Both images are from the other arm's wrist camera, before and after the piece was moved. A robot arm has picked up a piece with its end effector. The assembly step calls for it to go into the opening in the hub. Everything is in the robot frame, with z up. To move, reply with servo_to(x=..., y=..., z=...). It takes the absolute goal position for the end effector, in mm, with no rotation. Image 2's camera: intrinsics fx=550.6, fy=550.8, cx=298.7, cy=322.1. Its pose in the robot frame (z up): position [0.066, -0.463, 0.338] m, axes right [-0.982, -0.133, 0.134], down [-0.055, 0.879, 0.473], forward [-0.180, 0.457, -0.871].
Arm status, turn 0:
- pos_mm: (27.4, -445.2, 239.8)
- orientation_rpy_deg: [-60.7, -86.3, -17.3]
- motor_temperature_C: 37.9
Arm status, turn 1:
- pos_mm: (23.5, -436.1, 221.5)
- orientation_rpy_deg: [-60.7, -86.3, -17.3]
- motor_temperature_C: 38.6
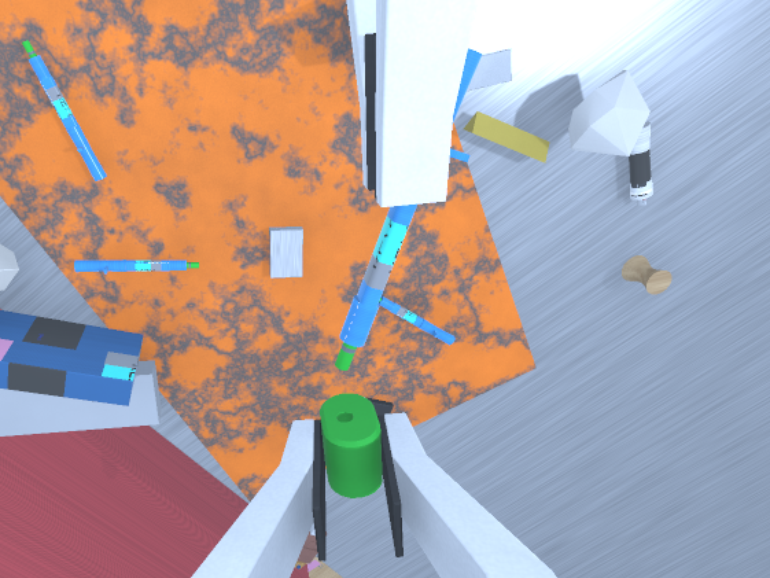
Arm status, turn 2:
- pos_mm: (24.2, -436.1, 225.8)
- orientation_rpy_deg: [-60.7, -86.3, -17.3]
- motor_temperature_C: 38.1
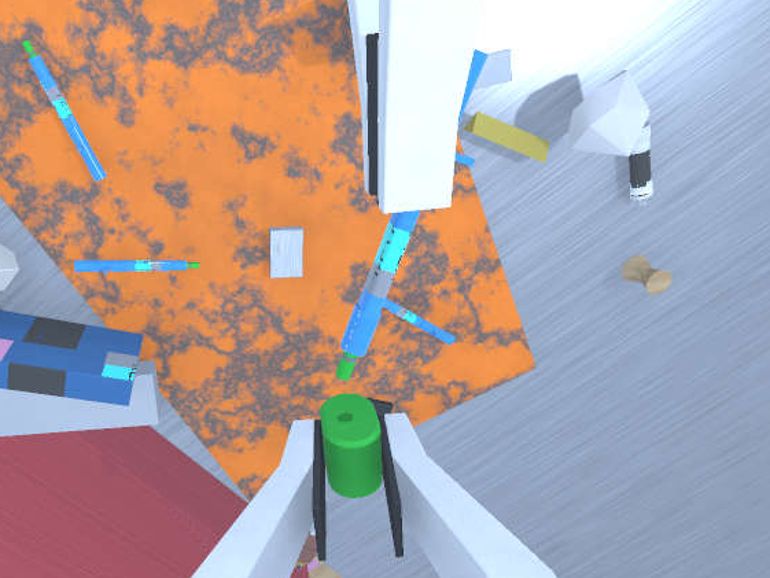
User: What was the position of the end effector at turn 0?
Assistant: (27.4, -445.2, 239.8)

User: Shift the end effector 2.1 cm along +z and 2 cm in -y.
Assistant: servo_to(x=24.2, y=-456.1, z=246.8)
